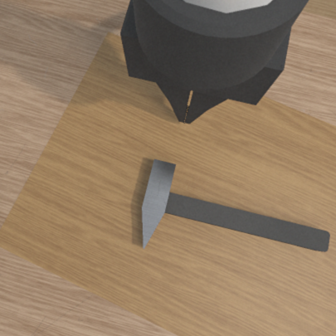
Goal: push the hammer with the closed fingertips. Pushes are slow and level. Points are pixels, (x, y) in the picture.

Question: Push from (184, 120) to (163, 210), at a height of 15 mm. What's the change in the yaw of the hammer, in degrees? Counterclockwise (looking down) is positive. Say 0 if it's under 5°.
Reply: 0
